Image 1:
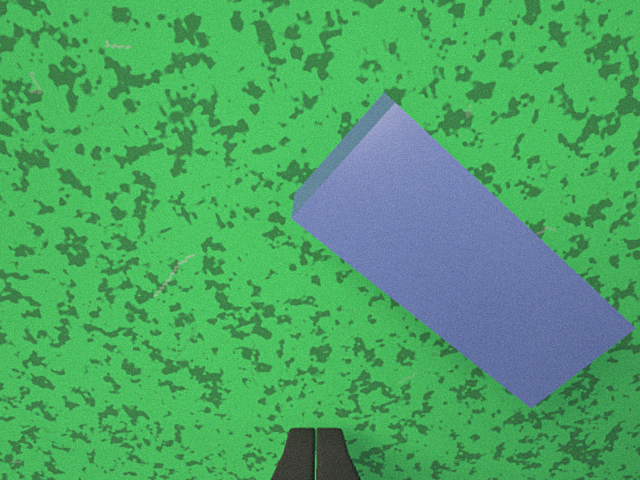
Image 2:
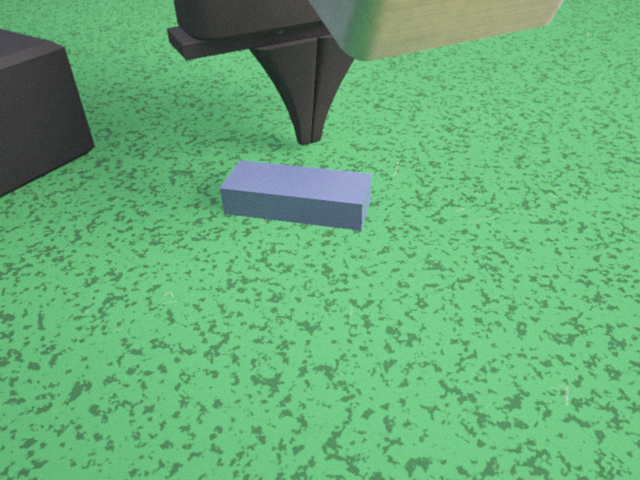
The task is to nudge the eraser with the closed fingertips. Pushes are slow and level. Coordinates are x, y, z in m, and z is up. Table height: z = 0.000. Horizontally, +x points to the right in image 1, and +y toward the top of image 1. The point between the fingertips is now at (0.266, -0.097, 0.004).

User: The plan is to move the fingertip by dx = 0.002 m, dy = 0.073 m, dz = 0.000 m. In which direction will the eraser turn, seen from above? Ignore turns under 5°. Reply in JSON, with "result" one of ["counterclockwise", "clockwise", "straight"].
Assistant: {"result": "clockwise"}

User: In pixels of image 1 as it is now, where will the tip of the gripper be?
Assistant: (325, 34)

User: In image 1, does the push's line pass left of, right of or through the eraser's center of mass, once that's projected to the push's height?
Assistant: Left of it
